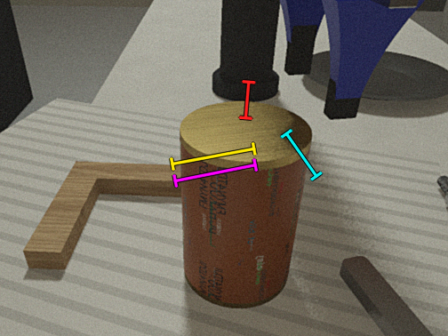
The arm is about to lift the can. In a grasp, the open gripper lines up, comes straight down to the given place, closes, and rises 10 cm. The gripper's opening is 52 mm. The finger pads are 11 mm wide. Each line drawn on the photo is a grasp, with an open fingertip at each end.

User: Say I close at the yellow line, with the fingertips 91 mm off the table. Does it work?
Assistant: No.
